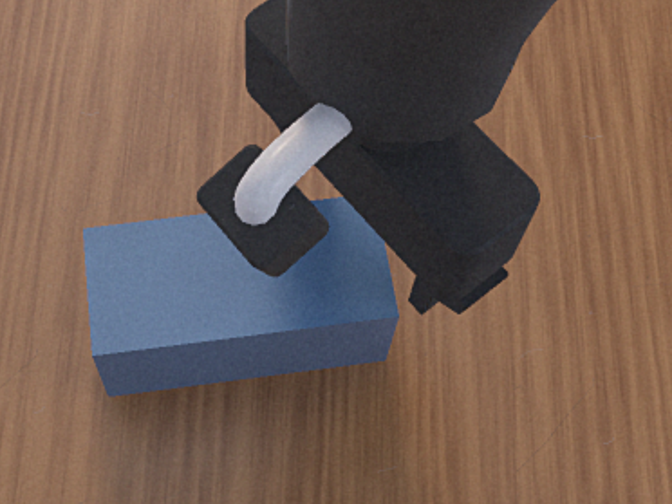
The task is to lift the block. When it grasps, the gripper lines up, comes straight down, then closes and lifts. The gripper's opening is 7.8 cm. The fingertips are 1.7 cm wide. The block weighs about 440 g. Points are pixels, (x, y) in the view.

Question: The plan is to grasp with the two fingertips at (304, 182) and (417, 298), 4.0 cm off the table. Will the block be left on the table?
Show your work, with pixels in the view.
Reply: Way in: clear.
The fingers overlap it by 2.1 cm from their tips.
They meet a corner or a slope.
That's too steep for friction to hold.
Answer: Yes
